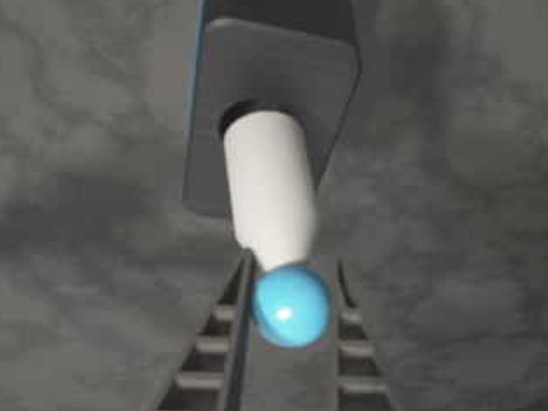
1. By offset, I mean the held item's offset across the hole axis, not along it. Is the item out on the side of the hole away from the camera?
No

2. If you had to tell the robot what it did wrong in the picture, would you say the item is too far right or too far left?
I'd say it's too far right.

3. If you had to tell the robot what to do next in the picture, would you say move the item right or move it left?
I'd say move it left.

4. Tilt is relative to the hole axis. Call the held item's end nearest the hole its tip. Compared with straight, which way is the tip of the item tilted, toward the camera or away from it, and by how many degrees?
Toward the camera, 8°

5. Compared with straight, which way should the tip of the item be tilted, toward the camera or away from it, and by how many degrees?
Away from the camera, 8°

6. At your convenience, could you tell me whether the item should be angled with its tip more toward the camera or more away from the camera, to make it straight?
Away

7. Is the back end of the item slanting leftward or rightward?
It slants rightward.

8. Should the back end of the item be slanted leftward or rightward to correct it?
It should be slanted leftward.
